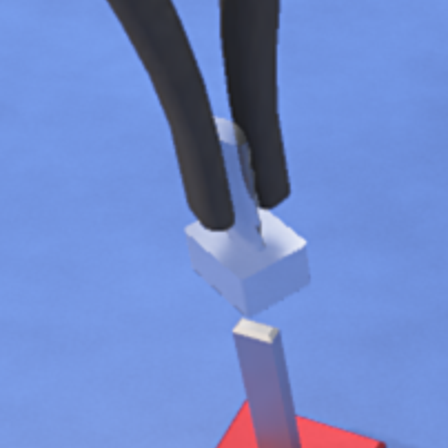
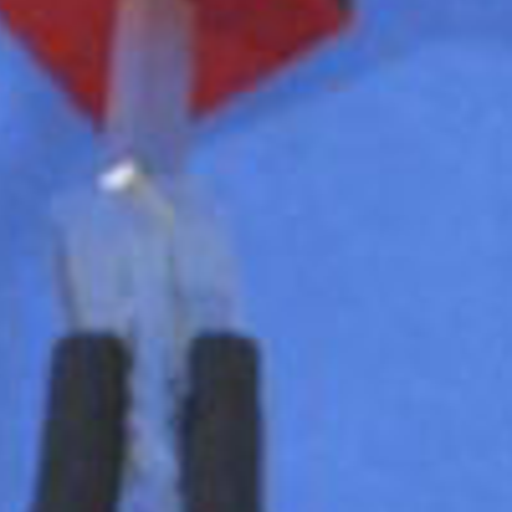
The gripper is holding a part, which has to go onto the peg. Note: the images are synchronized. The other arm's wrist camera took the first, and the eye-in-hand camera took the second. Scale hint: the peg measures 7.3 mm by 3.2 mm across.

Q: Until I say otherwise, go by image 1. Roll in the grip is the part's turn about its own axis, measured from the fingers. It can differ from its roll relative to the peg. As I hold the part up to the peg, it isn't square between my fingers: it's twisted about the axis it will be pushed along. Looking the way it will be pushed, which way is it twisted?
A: Counterclockwise
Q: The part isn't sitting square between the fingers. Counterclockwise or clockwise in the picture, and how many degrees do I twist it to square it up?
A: Clockwise, 8°
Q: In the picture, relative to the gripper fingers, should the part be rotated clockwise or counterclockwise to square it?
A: It should be rotated clockwise.
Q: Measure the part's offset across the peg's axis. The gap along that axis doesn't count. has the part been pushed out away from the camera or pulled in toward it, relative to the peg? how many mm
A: pushed out away from the camera, 1.3 mm
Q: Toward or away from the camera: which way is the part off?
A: Away from the camera
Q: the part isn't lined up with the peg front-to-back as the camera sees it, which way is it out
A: back, away from the camera
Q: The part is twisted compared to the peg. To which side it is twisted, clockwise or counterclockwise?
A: Clockwise
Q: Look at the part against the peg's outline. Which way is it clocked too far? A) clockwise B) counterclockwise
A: A
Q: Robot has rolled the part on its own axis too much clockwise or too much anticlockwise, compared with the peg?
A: clockwise
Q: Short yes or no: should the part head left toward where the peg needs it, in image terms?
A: Yes
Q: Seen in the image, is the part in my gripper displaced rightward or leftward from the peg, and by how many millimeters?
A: Rightward, 1.0 mm
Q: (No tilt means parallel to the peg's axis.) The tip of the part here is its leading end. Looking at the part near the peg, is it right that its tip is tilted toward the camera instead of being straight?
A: Yes
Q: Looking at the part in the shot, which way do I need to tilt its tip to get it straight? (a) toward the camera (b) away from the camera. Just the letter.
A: b
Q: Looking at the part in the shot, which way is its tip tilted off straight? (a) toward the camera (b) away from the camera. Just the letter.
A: a
